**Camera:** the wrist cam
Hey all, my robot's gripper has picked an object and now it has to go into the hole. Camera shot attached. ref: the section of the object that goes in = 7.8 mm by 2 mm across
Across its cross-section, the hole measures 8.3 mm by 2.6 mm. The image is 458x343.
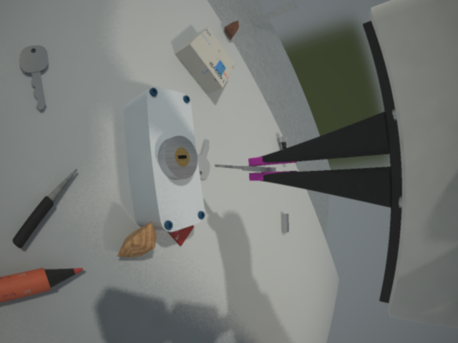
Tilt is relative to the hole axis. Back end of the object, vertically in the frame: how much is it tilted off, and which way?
11°, down
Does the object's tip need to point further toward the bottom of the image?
Yes
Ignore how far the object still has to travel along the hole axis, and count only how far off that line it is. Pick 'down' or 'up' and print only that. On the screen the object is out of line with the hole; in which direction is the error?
down
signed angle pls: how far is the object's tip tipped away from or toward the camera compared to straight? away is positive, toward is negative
+2°
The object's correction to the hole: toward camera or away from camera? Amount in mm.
Toward camera, 30.7 mm.
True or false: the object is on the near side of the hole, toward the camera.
False
